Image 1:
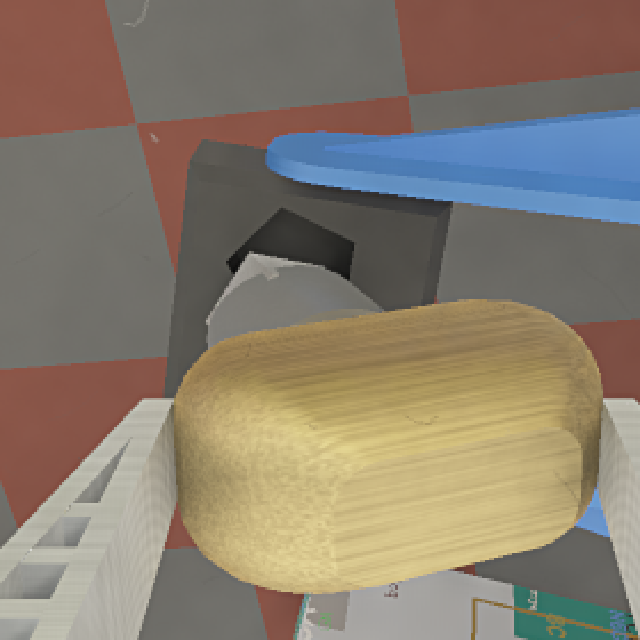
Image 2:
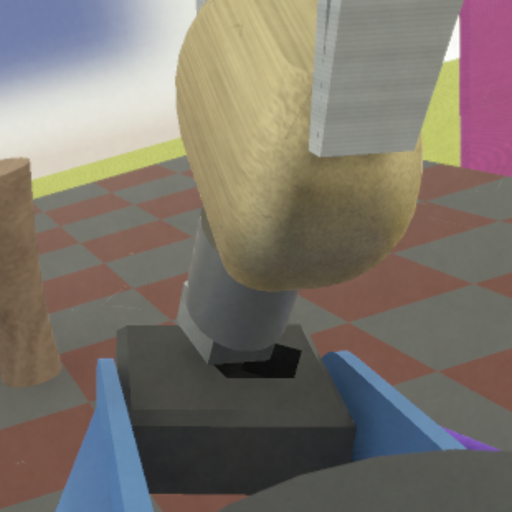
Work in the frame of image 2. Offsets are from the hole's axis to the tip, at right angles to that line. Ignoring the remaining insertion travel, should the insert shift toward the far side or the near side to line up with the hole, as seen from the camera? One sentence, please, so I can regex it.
It should shift toward the near side.
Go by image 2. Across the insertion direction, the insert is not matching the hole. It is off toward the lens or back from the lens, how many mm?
Back from the lens, 2 mm.
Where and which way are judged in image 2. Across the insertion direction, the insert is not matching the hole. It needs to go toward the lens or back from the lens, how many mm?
Toward the lens, 2 mm.
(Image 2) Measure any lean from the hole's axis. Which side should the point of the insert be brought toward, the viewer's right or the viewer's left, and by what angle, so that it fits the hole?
The viewer's right, 8°
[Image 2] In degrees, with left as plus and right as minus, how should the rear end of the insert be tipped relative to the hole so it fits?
+8°
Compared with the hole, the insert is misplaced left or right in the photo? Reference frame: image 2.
Left
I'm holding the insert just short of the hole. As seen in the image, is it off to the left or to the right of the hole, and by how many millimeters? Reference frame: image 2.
To the left, 5 mm
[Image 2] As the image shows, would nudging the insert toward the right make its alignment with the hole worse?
No
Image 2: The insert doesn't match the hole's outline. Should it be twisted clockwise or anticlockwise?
clockwise
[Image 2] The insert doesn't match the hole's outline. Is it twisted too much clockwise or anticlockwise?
anticlockwise
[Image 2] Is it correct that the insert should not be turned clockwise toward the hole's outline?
No
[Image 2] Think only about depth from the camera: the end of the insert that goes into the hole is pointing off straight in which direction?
Away from the camera
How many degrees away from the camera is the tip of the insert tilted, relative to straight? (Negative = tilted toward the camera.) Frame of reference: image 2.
22°
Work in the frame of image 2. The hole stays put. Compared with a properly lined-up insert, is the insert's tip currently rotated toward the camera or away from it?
The tip is rotated 22° away from the camera.
